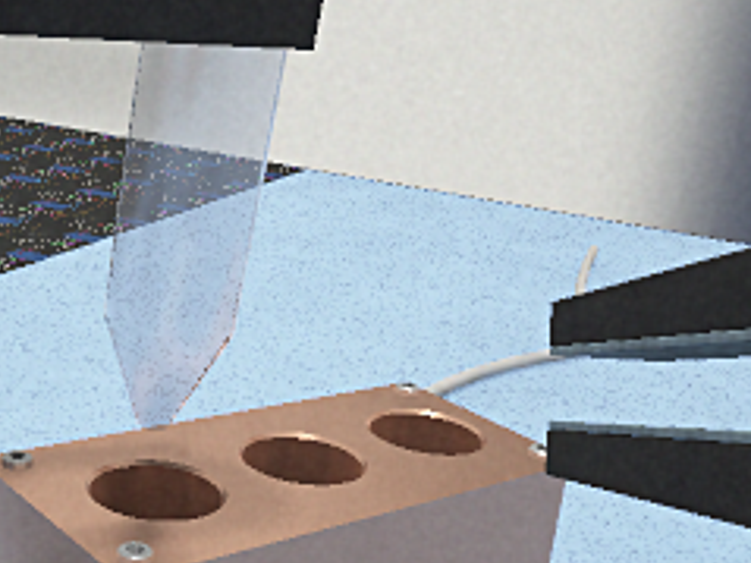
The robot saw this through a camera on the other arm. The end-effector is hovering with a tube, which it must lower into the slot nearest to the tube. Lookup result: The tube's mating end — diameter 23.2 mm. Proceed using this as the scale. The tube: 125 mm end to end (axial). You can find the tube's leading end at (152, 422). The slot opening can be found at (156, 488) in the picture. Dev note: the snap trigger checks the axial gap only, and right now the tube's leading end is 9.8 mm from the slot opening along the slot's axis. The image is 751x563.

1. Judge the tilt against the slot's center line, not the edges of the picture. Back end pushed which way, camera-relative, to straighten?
Away from the camera.
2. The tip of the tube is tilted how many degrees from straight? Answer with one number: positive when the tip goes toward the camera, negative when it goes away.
-8.2°
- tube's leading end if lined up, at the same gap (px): (161, 438)
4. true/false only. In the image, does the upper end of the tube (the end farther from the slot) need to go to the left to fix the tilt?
true
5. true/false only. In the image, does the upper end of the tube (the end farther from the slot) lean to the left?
false
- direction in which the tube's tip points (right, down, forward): [-0.16, 0.89, 0.42]
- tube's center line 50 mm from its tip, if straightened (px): (177, 149)
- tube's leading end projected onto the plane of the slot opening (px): (148, 471)
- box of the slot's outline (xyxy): [90, 461, 222, 519]
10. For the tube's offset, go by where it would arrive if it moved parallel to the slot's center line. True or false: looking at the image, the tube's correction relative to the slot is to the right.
True
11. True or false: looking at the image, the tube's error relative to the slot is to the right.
False
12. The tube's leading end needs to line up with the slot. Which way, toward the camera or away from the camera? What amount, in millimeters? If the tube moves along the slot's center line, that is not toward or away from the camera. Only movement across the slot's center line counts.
toward, 7.0 mm
